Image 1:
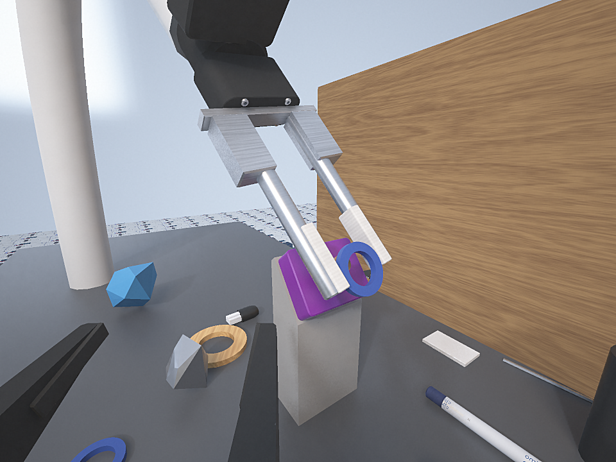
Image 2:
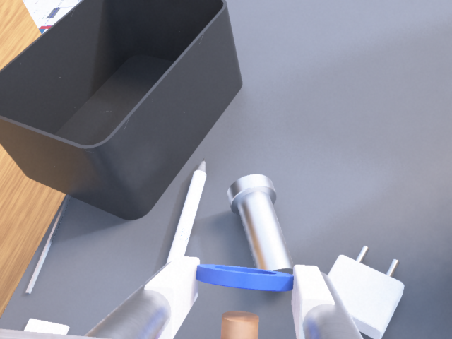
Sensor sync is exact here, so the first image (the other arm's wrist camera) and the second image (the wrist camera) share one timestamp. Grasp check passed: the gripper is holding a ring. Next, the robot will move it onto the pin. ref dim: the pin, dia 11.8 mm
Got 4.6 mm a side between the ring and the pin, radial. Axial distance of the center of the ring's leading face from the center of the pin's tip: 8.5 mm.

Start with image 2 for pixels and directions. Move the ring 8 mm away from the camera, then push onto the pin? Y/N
No. That move goes the wrong way. Swing the ring's tail end 3 degrees left and 8 degrees toward the camera, pivoting on its leading end. Move the ring 8 mm toward the camera. Then guide it straight on.
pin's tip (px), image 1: [343, 262]
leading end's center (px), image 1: [357, 269]
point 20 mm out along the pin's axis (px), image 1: [362, 251]
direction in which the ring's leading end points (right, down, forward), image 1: [-0.49, 0.29, 0.82]
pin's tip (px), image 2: [240, 316]
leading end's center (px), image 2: [244, 283]
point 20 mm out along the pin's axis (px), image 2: [243, 253]
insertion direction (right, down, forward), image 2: [-0.06, 1.00, 0.00]
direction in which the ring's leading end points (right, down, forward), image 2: [-0.11, 0.98, -0.14]
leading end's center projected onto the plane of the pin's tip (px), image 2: [242, 309]
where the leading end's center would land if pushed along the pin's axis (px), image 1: [349, 273]
